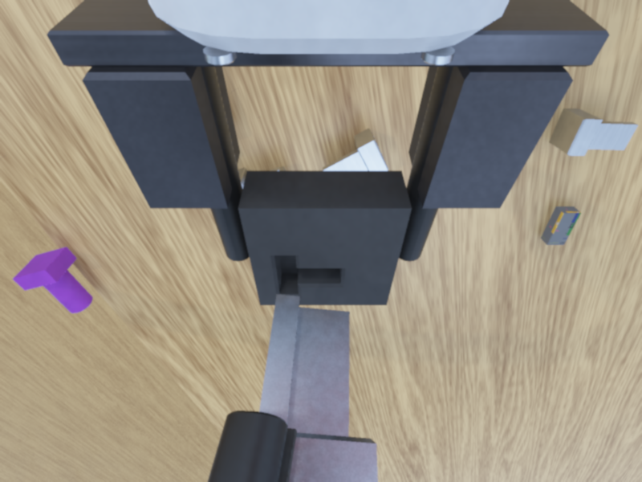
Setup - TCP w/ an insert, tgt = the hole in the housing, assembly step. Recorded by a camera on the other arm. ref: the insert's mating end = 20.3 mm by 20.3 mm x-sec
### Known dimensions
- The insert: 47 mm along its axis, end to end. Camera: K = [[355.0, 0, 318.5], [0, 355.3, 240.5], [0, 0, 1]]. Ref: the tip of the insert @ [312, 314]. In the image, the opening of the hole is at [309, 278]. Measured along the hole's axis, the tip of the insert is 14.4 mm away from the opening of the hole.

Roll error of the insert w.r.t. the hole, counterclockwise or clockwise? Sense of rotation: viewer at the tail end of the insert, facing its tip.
clockwise
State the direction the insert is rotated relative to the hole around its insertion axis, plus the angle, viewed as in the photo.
clockwise, 4.9°
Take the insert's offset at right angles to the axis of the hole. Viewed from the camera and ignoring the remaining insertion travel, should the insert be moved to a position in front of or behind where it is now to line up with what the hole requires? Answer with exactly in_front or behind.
behind
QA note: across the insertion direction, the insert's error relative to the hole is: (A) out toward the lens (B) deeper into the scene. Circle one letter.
A
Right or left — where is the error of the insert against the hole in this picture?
Right
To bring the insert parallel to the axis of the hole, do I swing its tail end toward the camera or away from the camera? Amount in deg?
toward, 5.5 degrees
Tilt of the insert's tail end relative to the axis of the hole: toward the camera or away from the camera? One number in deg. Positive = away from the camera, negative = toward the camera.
5.5
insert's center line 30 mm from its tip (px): [303, 431]
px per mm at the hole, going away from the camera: 1.9
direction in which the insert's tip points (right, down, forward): [0.06, -0.80, 0.60]
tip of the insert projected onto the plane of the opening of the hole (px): [313, 274]
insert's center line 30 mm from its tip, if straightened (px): [310, 428]
